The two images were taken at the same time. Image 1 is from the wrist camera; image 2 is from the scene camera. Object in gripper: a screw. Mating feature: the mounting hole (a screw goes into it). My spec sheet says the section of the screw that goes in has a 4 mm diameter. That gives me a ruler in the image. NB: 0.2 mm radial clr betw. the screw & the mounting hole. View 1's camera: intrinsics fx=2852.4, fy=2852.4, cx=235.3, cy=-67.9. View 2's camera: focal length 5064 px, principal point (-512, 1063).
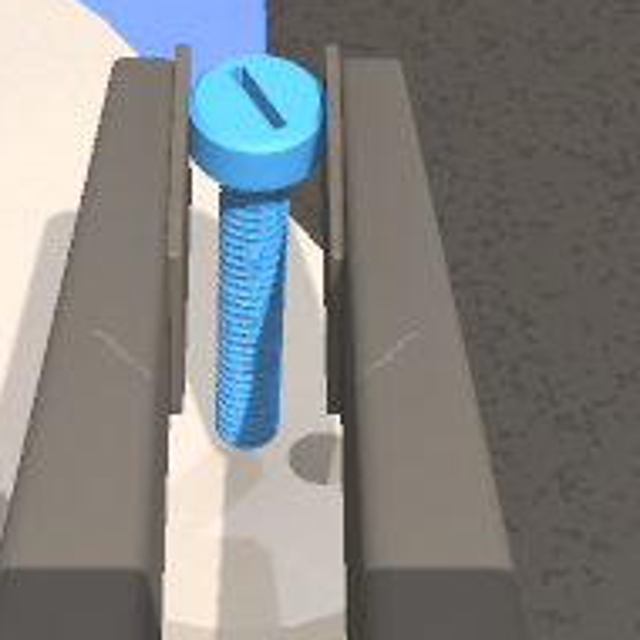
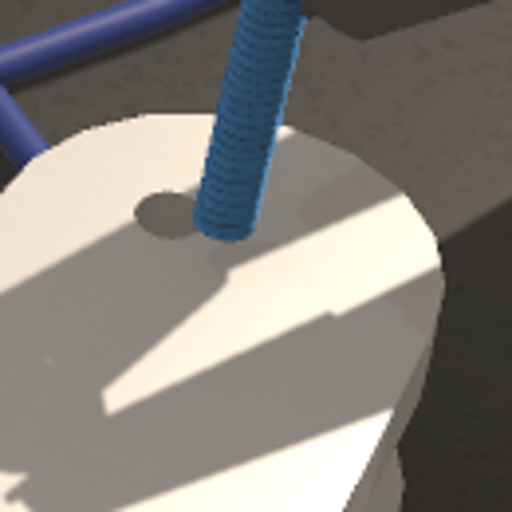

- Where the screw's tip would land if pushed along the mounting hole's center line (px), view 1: (246, 458)

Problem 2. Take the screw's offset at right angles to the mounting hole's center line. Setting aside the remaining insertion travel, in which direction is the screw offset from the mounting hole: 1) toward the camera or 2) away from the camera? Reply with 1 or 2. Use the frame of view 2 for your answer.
1

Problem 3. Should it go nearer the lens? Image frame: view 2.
No
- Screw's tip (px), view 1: (247, 425)
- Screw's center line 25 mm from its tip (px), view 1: (256, 139)
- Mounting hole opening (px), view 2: (169, 215)
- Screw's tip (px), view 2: (223, 223)

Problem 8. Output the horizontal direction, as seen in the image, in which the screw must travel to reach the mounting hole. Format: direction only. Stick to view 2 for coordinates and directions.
left

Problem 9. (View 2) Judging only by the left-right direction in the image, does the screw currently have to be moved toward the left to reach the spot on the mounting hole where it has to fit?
Yes
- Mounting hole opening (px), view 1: (323, 458)
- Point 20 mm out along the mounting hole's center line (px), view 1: (331, 213)

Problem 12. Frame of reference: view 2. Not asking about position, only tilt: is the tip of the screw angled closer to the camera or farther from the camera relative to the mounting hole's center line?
Closer
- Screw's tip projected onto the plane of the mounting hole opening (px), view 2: (217, 258)

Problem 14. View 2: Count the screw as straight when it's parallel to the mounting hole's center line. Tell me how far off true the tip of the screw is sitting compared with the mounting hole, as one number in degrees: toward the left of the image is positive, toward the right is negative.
4°

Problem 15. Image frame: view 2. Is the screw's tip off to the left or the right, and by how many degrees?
The left, 4°
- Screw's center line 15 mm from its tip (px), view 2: (270, 22)
